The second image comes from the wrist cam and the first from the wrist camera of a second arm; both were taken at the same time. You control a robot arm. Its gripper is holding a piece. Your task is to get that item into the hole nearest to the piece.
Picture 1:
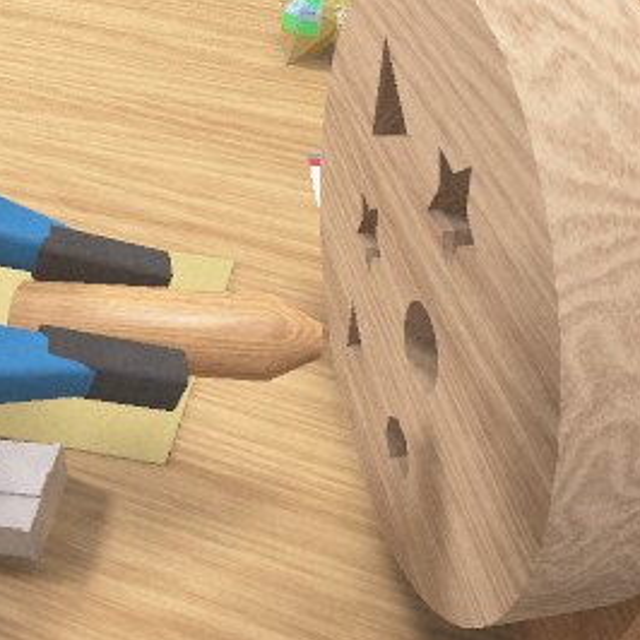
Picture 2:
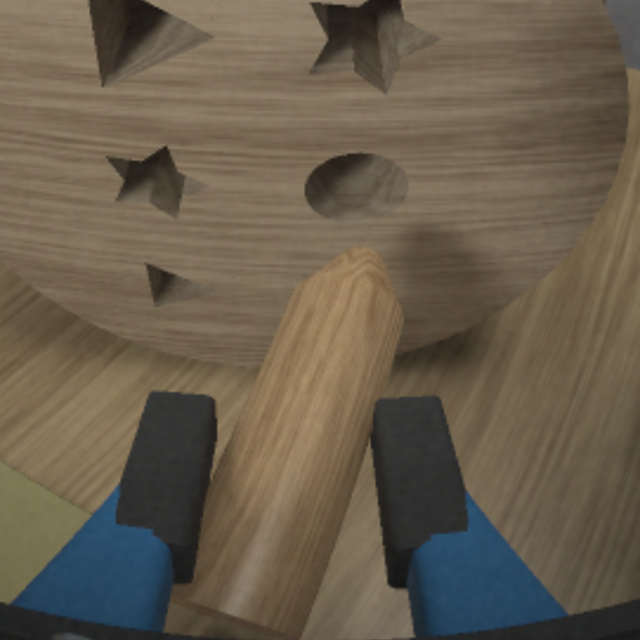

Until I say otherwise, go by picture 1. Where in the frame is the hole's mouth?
(420, 347)

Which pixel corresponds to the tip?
(322, 341)

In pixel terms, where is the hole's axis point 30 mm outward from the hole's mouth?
(281, 364)

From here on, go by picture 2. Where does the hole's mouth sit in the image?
(356, 190)

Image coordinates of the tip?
(364, 259)

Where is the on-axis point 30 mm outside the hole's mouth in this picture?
(365, 316)

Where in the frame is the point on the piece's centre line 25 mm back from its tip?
(320, 385)

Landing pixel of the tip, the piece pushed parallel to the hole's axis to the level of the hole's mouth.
(357, 171)

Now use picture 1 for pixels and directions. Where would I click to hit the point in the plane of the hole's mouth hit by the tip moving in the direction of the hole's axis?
(423, 329)

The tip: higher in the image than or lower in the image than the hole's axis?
higher

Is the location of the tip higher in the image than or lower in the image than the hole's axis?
higher

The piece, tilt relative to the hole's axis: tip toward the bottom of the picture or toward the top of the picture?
down

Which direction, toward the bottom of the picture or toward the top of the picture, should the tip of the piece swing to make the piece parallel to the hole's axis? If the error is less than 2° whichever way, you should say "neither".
up

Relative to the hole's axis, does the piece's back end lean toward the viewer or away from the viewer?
away

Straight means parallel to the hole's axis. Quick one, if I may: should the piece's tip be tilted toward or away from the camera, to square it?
Away

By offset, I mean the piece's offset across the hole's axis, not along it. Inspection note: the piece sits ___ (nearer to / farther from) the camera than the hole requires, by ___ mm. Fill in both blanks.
Nearer to, 3.7 mm

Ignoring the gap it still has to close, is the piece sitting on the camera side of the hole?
Yes

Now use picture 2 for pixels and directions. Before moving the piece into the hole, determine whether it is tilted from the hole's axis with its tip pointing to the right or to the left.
right
